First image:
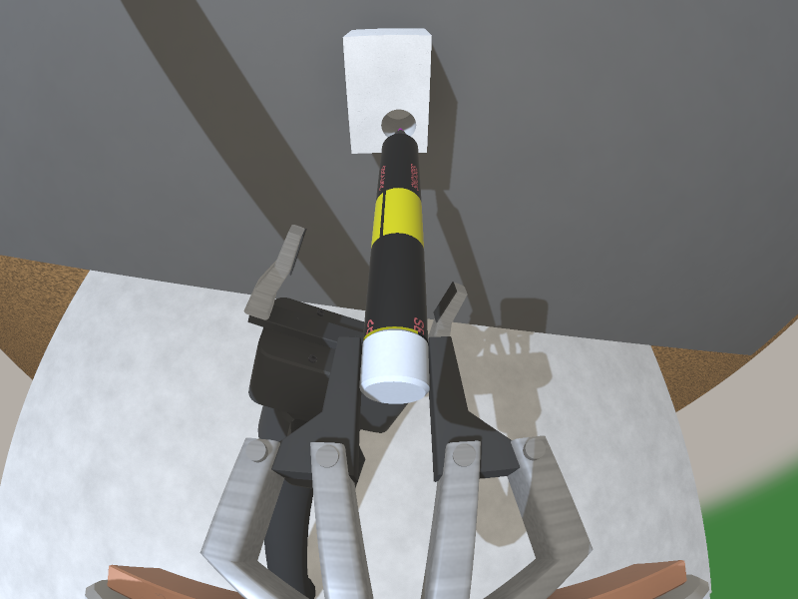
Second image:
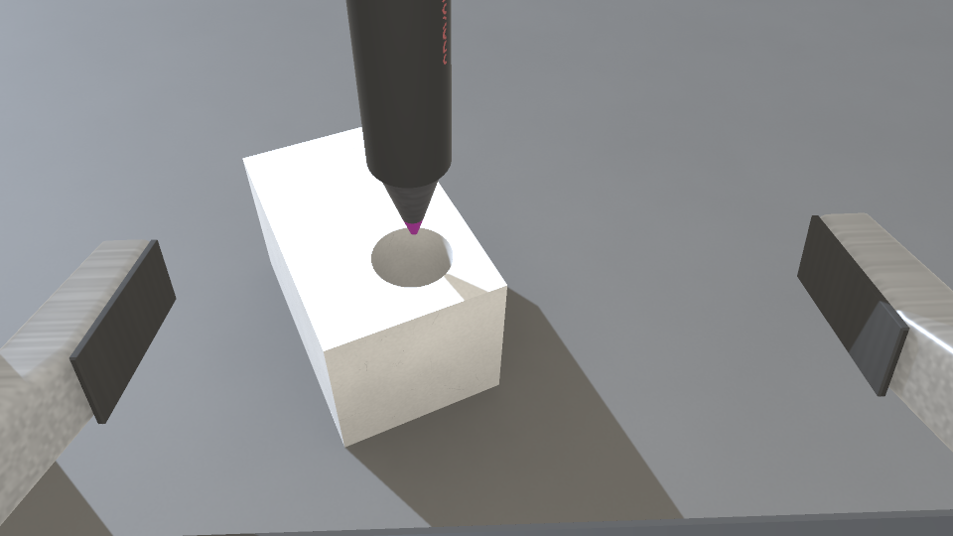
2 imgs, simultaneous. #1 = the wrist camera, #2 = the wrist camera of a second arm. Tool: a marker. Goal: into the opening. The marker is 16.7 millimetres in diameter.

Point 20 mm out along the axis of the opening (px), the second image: (408, 190)

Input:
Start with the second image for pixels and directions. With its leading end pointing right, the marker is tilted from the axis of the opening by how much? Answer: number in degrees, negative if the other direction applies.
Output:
0
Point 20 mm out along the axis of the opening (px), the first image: (399, 139)
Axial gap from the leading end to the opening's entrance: 7 mm
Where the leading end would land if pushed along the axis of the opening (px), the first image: (400, 124)
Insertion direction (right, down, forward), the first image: [-0.01, -0.77, 0.64]
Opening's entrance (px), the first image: (398, 125)
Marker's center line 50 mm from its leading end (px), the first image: (399, 182)
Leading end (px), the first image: (400, 129)
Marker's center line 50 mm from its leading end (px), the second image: (401, 33)

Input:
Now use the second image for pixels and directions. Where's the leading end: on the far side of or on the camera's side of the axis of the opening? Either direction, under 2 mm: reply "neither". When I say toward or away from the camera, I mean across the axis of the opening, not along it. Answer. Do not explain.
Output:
neither

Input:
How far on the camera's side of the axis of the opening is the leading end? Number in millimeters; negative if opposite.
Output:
-1
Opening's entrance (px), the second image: (412, 256)
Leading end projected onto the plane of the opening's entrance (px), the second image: (415, 254)
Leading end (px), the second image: (414, 232)

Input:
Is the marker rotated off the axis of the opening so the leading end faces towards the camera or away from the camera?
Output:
Away

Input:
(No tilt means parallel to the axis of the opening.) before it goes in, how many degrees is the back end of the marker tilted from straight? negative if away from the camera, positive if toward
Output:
+3°
